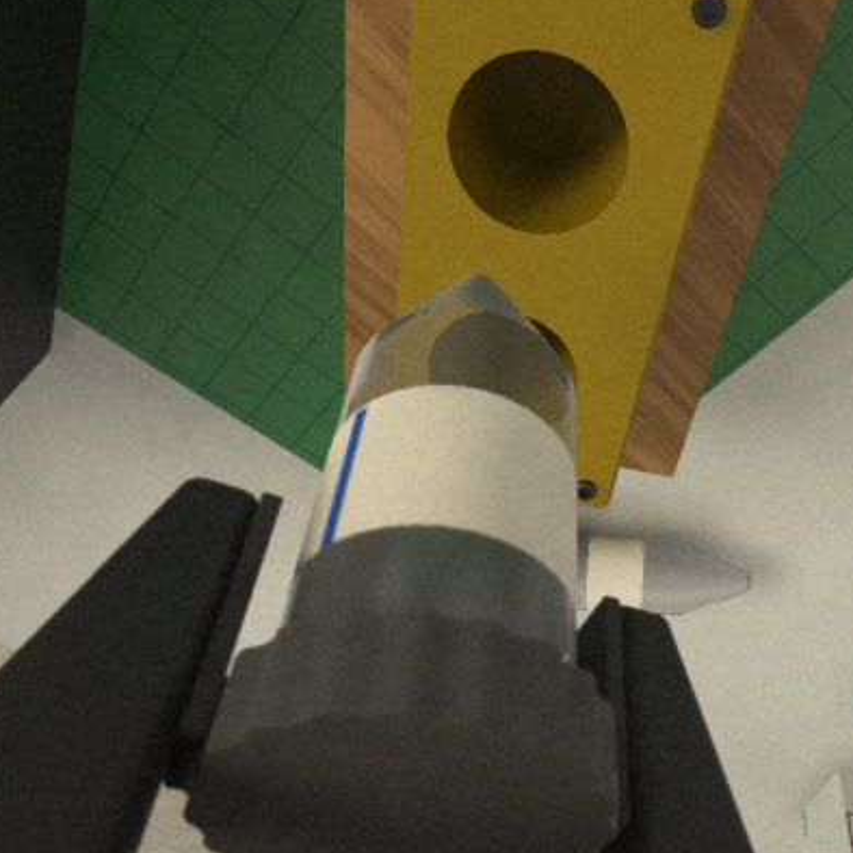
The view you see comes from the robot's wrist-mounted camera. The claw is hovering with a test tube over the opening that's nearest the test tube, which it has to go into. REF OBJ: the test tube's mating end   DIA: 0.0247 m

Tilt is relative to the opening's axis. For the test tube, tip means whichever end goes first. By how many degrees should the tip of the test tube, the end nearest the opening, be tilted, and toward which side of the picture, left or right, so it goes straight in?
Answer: 5° to the right

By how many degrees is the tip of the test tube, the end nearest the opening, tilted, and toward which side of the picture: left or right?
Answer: 5° to the left

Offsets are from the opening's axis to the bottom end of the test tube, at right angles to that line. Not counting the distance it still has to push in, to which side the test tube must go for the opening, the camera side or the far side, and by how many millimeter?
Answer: To the camera side, 8.8 mm.

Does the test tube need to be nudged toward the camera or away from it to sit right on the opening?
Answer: Toward it

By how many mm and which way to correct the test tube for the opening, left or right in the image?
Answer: 1.9 mm right

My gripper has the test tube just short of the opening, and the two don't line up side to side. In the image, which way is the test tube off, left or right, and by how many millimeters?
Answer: Left, 1.9 mm
